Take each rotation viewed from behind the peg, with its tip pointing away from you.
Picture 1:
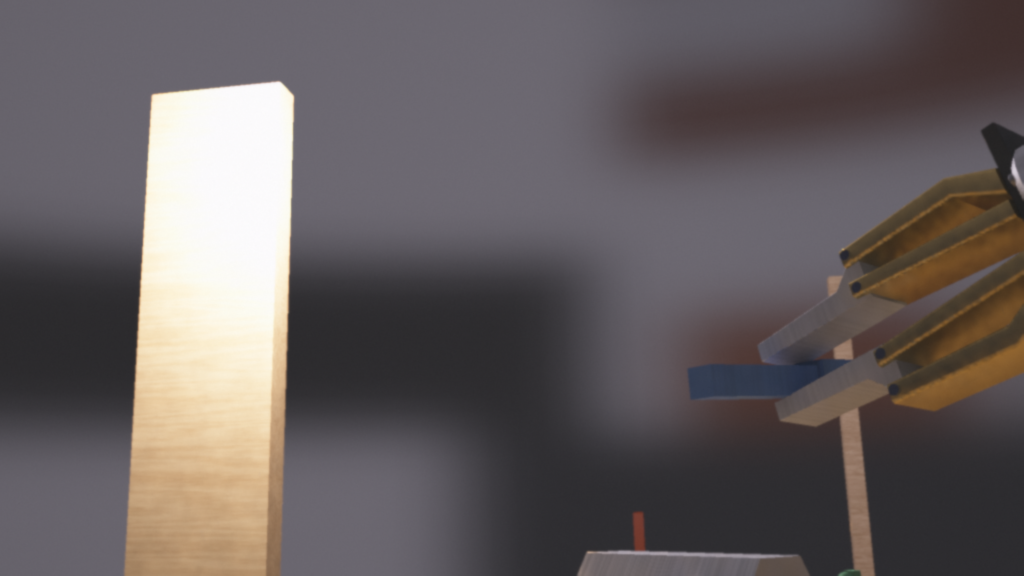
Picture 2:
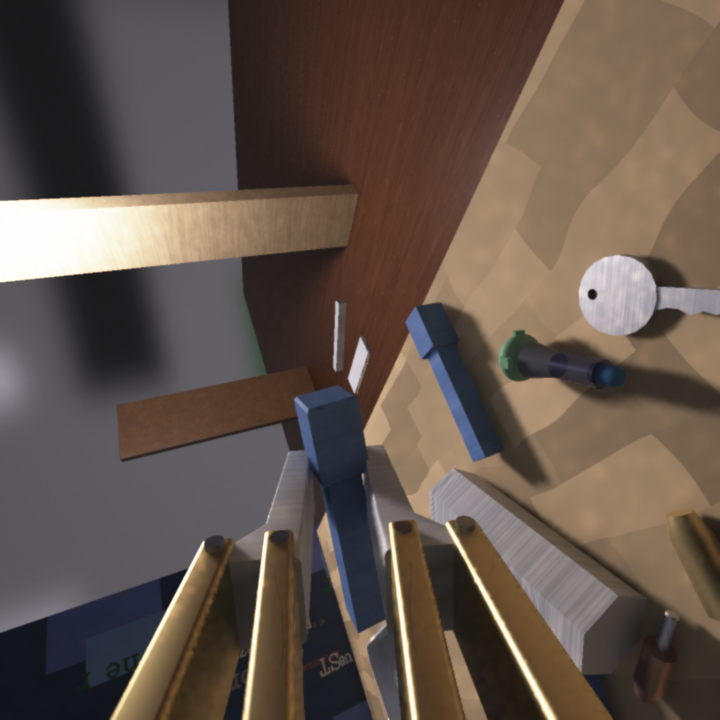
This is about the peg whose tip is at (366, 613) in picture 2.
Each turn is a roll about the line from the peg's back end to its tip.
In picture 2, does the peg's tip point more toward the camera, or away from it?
away
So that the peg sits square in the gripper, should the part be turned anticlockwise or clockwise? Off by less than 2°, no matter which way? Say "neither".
clockwise
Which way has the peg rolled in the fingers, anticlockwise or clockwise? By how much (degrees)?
anticlockwise, 18°
